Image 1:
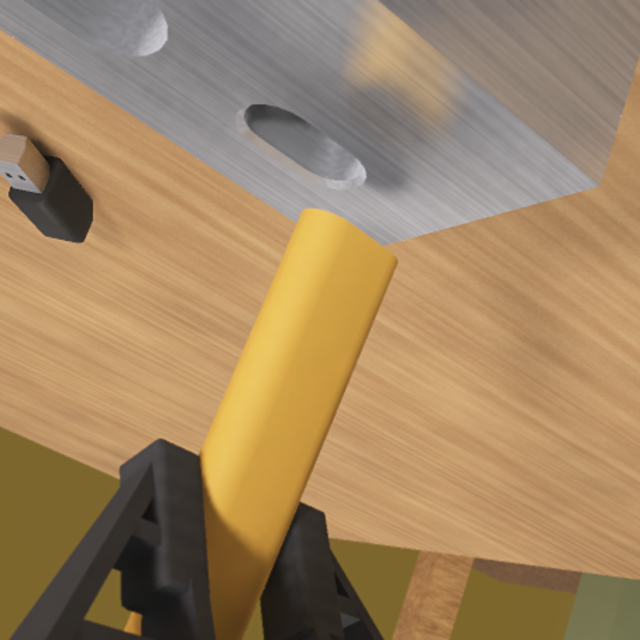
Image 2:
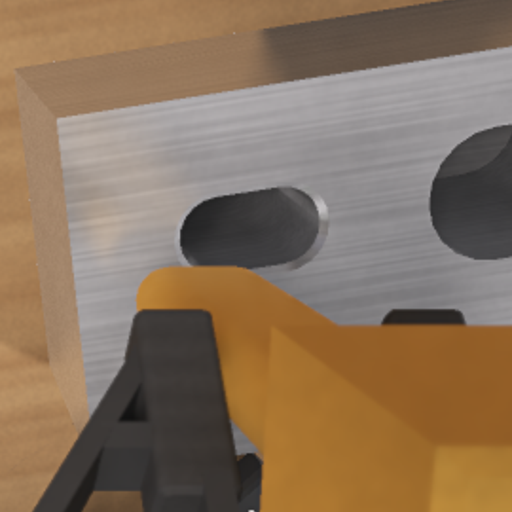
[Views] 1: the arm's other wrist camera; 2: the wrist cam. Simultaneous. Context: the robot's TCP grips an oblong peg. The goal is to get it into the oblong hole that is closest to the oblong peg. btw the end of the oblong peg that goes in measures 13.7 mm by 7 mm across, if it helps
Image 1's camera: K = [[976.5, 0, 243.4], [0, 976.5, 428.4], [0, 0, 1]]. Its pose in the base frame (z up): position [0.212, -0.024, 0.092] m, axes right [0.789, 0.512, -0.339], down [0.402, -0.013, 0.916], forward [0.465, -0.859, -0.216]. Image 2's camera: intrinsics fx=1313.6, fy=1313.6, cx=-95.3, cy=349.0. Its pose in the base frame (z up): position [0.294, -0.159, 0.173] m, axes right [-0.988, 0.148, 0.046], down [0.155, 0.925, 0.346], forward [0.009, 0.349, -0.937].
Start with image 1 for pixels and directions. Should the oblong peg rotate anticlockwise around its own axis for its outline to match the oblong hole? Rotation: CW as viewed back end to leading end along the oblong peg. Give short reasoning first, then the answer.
Across its leading end, its midline runs from [310, 208] to [388, 265]
Matched to the oblong hole, that would run from [304, 209] to [394, 265]
So it's rolled about 9° clockwise
Answer: yes
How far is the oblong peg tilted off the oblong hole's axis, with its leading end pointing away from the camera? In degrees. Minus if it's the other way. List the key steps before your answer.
If it were straight, the oblong peg would be seen about 65° from end-on
It's seen about 73° from end-on
Its back end leans 73 - 65 = 8° further from the camera, so its leading end points nearer to the camera
Answer: -8
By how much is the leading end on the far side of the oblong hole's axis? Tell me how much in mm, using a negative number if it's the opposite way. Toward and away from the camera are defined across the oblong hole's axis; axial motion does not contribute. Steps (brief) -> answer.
Image 1: leading end at [350, 237], oblong hole at [301, 149]
Image 2: leading end at [201, 299], oblong hole at [251, 232]
Let g be the gap along the axis, d the offset away from image 1's camera, and s the offset to the right in image 1
s ≈ 8.8 mm
In image 1 it looks 7.0 mm out along the axis: 0.88 g + 0.48 d - 0.02 s = 7.0
In image 2 it looks 1.0 mm out along the axis: 0.39 g - 0.9 d - 0.2 s = 1.0
Solving: g = 7.9 mm, d = 0.4 mm
Answer: +0.4
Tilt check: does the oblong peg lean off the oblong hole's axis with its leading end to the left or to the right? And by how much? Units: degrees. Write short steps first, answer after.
Leading end at [350, 237]
30 mm back along its center line: [248, 483]
If it were straight, that would be at [261, 484]
The difference has a component of 11.9 px to the left
At about 9.24 px/mm, that's 11.9 / 9.24 = 1.3 mm
Its back end leans asin(1.3 / 30) = 2° that way, so its leading end points to the right
Answer: right, 2°
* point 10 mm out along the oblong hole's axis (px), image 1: [272, 225]
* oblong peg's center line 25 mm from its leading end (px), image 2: [265, 352]
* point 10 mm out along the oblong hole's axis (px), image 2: [280, 258]
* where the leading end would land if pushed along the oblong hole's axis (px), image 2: [182, 277]
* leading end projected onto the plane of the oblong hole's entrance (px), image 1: [372, 177]
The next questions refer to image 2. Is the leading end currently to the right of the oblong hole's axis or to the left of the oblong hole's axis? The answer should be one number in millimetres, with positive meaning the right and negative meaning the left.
-7.2
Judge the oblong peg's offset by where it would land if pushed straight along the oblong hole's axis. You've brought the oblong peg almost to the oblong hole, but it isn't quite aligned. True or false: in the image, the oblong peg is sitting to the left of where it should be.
True
